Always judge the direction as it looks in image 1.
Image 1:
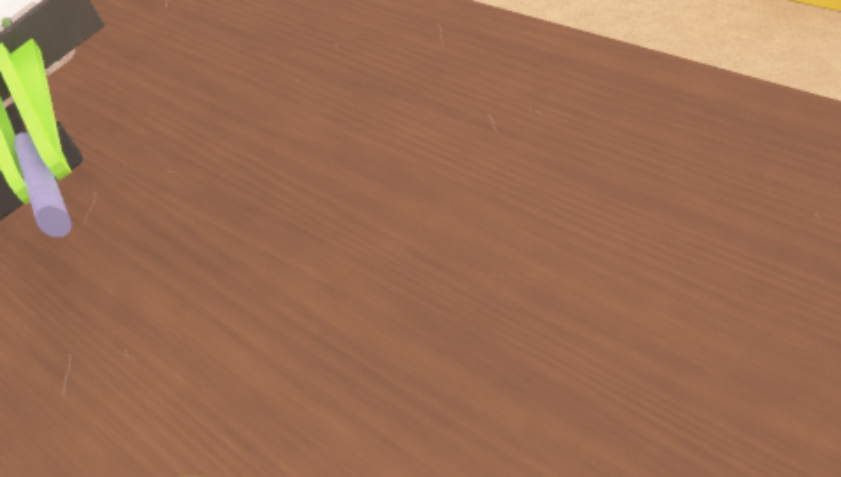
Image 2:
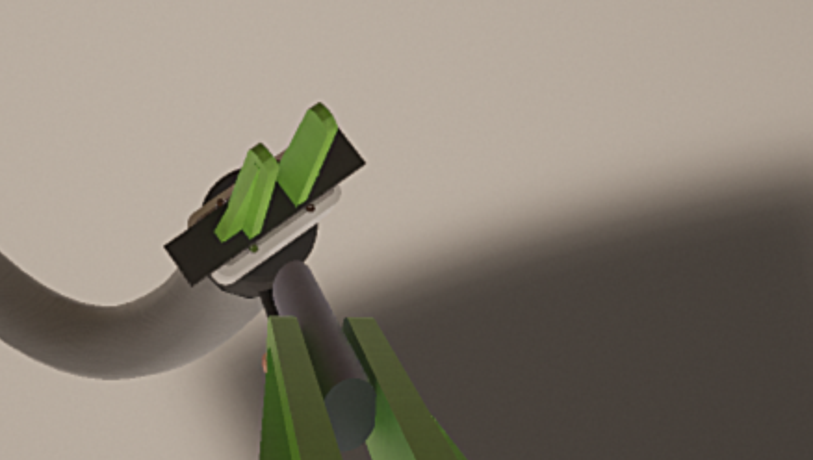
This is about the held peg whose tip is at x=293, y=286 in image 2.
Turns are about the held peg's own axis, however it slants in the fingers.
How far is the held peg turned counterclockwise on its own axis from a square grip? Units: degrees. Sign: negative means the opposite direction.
12.8
